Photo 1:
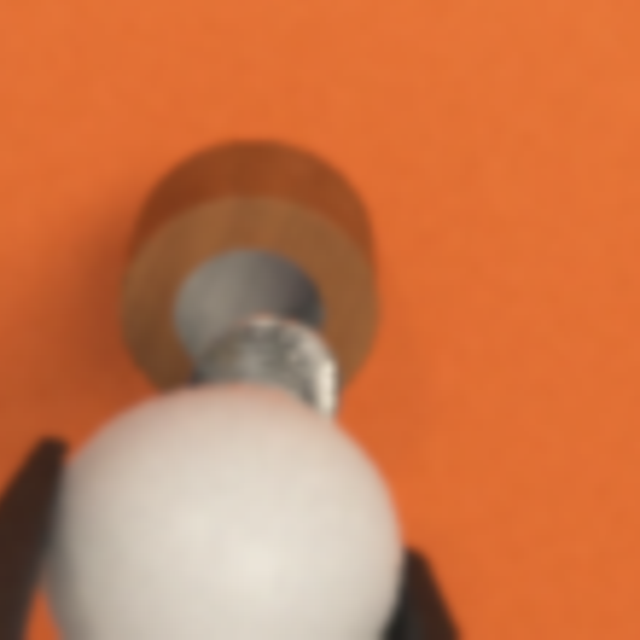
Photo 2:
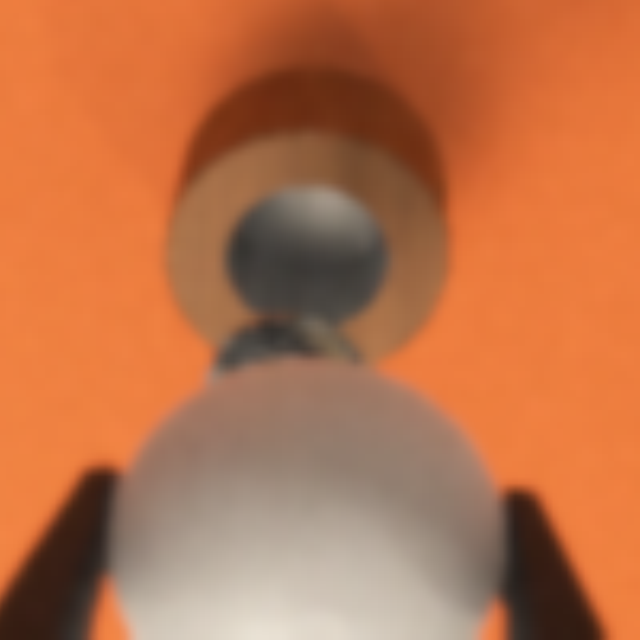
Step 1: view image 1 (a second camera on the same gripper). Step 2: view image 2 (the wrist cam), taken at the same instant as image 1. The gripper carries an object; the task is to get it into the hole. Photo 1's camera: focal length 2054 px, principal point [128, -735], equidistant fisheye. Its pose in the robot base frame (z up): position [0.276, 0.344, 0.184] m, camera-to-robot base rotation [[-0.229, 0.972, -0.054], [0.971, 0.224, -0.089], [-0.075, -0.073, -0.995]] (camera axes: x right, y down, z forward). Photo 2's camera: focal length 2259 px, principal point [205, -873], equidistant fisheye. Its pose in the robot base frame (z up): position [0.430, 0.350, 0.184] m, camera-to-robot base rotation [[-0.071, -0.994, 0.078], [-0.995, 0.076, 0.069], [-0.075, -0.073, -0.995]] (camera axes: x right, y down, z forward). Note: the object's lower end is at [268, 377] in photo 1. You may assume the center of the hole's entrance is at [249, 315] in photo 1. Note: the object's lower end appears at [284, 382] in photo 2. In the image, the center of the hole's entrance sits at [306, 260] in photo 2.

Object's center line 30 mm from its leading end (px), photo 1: [212, 583]
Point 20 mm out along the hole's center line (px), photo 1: [244, 419]
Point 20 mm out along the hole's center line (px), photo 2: [297, 372]
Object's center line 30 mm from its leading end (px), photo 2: [309, 569]
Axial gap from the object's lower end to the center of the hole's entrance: 16.8 mm
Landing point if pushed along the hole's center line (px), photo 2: [293, 288]
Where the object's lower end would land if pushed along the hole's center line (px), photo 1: [270, 294]
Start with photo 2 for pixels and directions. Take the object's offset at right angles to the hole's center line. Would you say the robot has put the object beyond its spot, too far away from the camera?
Yes
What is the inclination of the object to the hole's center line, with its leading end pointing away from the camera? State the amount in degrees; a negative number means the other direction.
5
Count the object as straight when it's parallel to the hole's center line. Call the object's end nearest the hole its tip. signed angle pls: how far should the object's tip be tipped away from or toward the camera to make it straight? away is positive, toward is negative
-5°
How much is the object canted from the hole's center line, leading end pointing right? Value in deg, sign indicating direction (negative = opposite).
-5
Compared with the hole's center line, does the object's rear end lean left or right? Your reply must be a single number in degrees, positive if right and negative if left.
5
